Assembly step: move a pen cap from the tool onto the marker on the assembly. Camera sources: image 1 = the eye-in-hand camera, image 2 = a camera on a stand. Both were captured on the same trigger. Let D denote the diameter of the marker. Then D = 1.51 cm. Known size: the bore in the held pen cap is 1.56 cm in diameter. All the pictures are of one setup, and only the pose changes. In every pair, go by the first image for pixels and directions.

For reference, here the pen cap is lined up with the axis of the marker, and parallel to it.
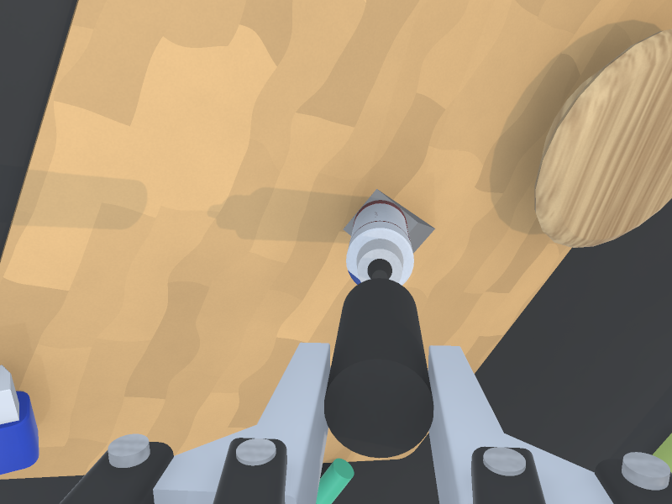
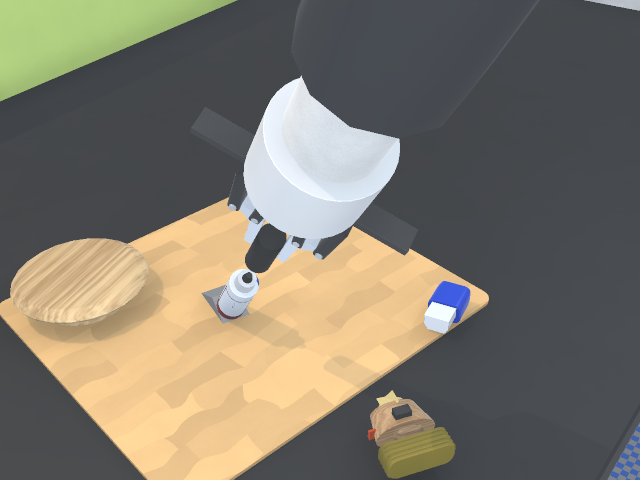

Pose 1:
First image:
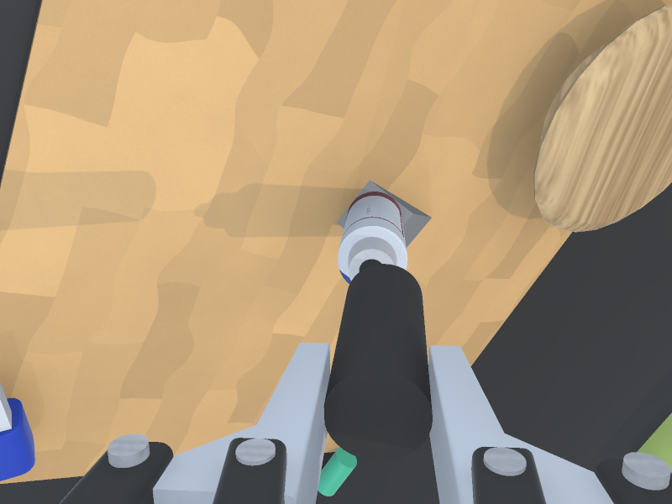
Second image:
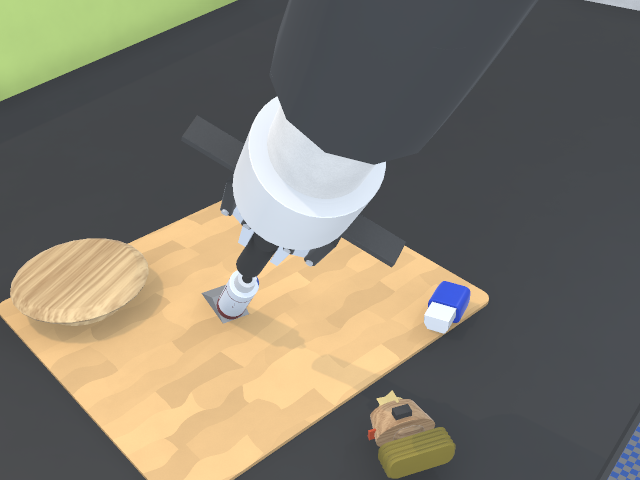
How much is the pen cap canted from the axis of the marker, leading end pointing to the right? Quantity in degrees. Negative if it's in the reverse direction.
2

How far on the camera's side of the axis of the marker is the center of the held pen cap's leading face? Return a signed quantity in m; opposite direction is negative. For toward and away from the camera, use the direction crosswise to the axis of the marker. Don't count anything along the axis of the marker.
0.0038

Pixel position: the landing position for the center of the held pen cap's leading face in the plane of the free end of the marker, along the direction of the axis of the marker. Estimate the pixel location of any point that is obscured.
(383, 266)

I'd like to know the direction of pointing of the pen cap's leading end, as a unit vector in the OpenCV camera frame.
[0.11, -0.36, 0.93]
